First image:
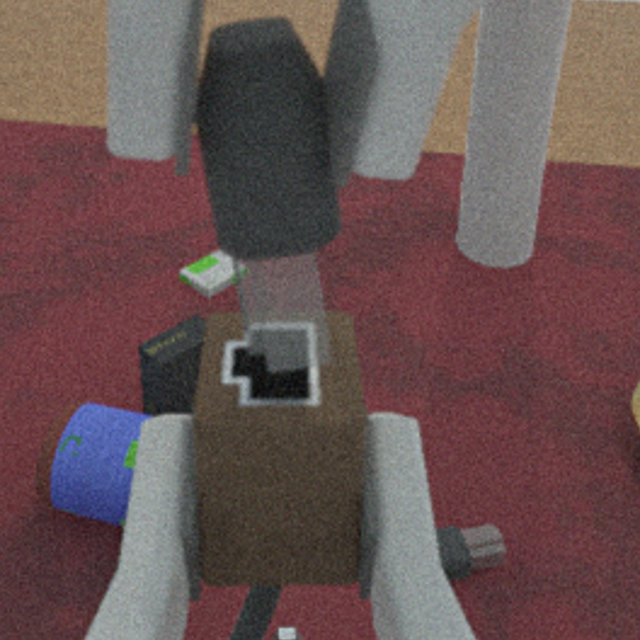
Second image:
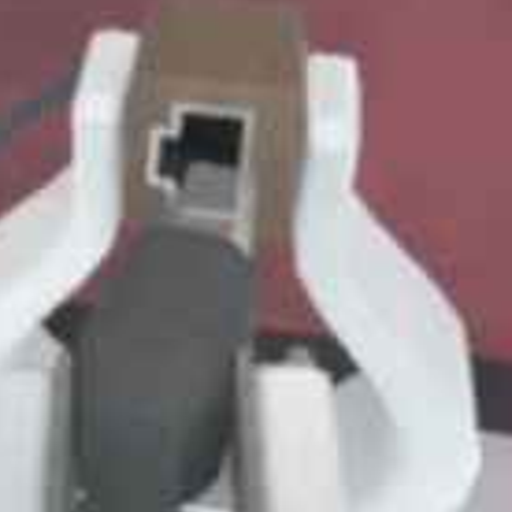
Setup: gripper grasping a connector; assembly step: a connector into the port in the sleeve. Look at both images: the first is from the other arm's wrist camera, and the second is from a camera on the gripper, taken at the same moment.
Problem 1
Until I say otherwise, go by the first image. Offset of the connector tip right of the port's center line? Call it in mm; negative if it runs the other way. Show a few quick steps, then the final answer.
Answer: Leading end at (297, 334), port at (279, 362)
Gap along the axis ≈ 5.9 mm
Pushed straight in, it lands at (297, 376)
Its miss has a component of 17.7 px right
Scale that way ≈ 8.52 px/mm
Offset = 17.7 / 8.52 = 2.1 mm
=> 2.1

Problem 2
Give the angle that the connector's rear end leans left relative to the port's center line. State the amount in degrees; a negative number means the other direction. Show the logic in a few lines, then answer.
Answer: Leading end at (297, 334)
30 mm back along its center line: (258, 88)
If it were straight, that would be at (299, 86)
The difference has a component of 41.8 px left
At about 9.96 px/mm, that's 41.8 / 9.96 = 4.2 mm
Its rear end leans asin(4.2 / 30) = 8° that way, so its leading end points right
=> 8

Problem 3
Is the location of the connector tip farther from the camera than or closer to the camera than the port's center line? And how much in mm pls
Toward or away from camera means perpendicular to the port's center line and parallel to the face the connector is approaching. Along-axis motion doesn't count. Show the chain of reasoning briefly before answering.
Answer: The first image: leading end at (297, 334), port at (279, 362)
The second image: leading end at (221, 214), port at (208, 162)
Let g be the gap along the axis, d the offset away from the first image's camera, and s the offset to the right in the first image
s ≈ 2.1 mm
In the first image it looks 2.9 mm out along the axis: 0.76 g + 0.65 d - 0.01 s = 2.9
In the second image it looks 5.1 mm out along the axis: 0.52 g - 0.85 d - 0.03 s = 5.1
Solving: g = 5.9 mm, d = -2.4 mm
=> 2.4 mm closer

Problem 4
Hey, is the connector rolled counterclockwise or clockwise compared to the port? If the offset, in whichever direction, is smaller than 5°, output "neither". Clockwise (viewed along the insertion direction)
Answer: neither

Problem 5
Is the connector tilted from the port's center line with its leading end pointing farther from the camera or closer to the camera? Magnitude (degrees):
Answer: 1° closer

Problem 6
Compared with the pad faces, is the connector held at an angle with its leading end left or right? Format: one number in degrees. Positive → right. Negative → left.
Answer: 15
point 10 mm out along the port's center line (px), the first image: (279, 291)
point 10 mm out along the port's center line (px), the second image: (201, 214)
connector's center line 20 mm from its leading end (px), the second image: (176, 334)
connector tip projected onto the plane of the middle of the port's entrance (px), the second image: (225, 183)

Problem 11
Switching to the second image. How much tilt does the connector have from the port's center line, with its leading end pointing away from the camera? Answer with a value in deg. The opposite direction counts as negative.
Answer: 1
